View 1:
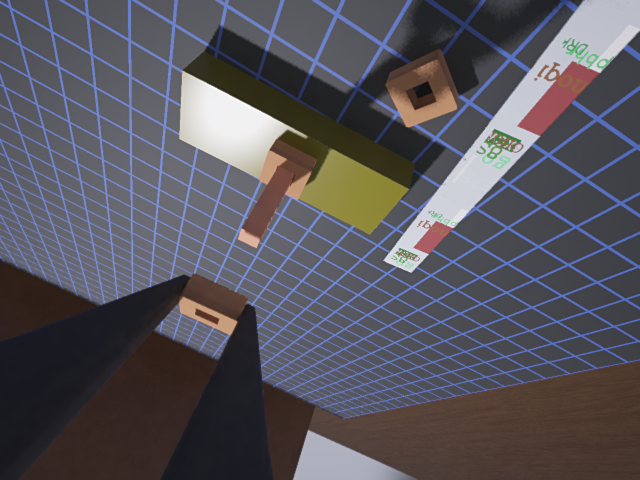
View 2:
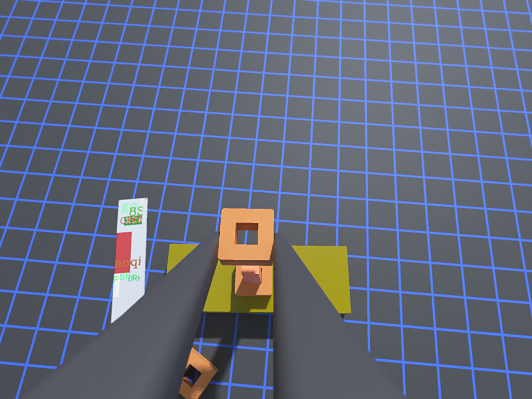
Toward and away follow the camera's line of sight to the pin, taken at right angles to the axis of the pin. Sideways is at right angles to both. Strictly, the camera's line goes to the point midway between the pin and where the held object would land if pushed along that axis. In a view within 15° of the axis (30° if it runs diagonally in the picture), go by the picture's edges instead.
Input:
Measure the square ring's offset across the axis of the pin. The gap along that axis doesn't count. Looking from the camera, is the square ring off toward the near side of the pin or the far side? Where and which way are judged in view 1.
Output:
Far side

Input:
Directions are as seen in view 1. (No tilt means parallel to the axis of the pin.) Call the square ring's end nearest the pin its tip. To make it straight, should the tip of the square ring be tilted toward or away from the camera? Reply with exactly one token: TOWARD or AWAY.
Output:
AWAY

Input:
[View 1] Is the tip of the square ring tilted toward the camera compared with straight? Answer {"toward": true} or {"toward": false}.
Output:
{"toward": true}
